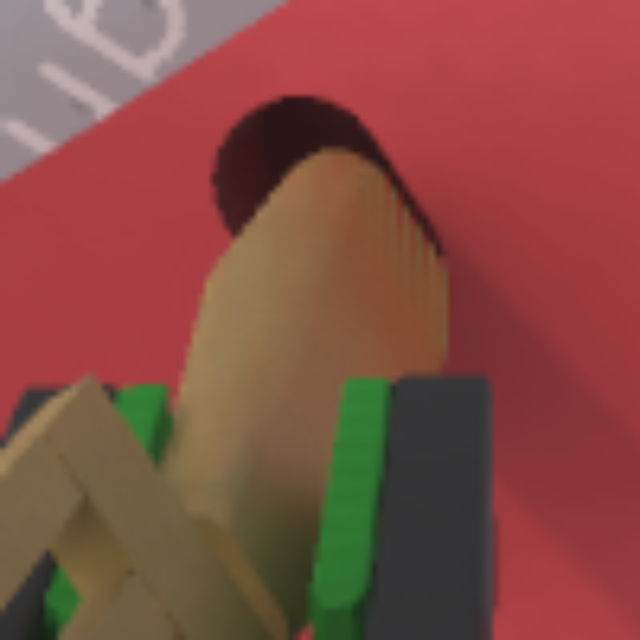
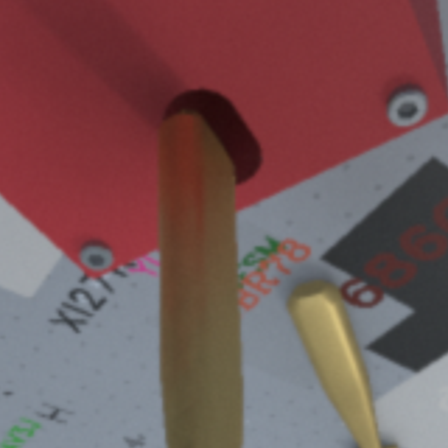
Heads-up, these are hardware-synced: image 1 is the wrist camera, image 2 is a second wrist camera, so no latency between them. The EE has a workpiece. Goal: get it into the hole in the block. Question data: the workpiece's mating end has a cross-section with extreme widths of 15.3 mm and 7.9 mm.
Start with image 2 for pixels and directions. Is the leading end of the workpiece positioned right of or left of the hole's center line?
Left

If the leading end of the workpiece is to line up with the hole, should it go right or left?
Right

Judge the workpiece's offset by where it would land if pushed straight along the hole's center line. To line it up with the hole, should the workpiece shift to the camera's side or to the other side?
the other side

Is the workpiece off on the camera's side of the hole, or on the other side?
the camera's side

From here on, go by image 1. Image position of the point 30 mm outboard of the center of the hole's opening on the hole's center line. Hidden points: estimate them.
(293, 289)

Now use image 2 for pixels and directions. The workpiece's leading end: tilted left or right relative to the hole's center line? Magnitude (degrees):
0 degrees

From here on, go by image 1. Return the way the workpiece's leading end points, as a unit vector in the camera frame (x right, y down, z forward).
[-0.11, -0.07, 0.99]

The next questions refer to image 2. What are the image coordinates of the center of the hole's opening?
(213, 141)

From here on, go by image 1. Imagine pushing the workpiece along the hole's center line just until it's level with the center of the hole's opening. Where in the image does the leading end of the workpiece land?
(370, 244)

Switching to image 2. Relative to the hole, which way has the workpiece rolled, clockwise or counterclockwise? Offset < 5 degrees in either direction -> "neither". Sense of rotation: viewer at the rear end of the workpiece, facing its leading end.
neither

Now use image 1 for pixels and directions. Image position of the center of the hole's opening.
(329, 226)

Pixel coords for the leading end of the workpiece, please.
(370, 245)

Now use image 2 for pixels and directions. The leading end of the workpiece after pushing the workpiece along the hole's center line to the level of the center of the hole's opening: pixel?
(196, 133)

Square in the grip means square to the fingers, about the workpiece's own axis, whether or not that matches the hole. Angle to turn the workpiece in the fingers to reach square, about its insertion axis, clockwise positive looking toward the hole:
+32°

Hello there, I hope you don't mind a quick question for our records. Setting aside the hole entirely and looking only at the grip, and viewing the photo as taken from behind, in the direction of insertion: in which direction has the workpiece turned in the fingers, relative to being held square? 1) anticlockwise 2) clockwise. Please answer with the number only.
1

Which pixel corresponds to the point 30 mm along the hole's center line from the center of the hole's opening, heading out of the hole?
(218, 299)

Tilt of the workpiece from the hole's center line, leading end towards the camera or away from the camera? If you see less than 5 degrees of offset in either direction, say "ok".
ok

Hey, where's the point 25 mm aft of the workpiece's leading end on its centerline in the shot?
(200, 265)

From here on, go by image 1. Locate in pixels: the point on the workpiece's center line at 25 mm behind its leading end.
(345, 301)

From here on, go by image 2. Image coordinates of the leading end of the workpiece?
(196, 134)

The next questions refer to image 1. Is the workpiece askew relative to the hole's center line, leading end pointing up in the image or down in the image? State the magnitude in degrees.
0 degrees
